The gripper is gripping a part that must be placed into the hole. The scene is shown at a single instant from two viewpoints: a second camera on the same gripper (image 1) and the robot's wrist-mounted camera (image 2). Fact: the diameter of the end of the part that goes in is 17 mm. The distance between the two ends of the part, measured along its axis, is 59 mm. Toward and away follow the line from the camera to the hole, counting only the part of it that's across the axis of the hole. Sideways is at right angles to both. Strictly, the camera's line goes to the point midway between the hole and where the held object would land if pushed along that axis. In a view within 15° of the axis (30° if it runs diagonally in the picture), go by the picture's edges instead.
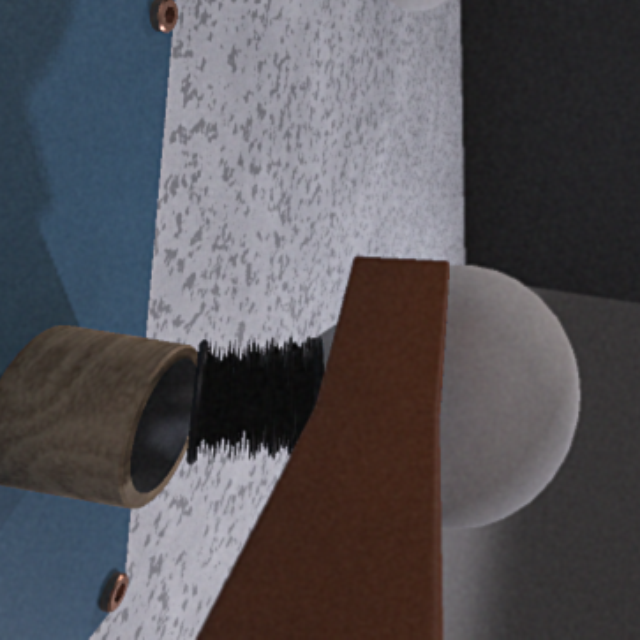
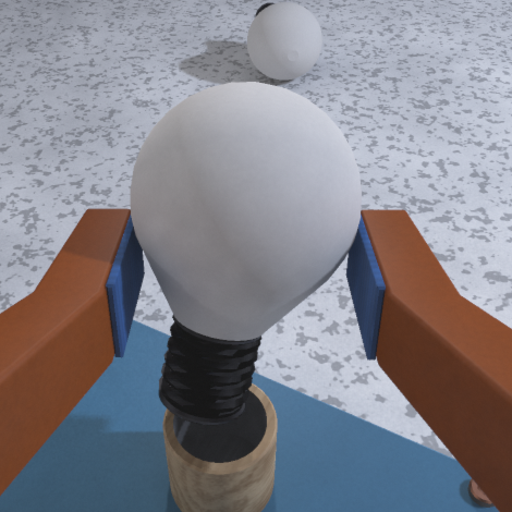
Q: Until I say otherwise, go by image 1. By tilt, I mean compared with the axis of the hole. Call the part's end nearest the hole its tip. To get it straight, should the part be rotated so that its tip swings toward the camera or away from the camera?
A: Away from the camera

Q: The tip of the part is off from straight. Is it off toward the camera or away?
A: toward

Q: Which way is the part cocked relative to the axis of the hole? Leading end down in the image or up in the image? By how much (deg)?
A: Down, 12.1°

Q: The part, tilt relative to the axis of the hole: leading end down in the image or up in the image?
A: Down

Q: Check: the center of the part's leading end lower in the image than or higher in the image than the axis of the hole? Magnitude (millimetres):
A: Higher, 3.4 mm

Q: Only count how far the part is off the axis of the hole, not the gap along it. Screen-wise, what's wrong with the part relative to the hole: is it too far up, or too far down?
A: It's too far up on the screen.

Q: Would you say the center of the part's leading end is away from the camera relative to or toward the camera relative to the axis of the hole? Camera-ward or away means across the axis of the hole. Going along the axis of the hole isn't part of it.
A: Toward

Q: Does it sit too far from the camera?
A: No.
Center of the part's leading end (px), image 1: (192, 400)
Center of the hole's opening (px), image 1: (167, 423)
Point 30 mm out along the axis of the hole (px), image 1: (374, 458)
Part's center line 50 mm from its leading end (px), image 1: (518, 385)
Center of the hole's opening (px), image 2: (220, 419)
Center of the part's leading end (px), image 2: (201, 399)
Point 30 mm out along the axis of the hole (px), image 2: (216, 304)
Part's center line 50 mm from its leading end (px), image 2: (258, 137)
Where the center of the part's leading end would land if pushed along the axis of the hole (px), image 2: (202, 411)
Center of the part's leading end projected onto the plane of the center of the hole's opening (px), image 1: (170, 396)

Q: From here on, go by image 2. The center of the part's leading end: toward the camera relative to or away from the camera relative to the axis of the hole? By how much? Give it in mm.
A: Away, 2.2 mm

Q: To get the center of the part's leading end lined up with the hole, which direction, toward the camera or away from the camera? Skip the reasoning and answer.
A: Toward
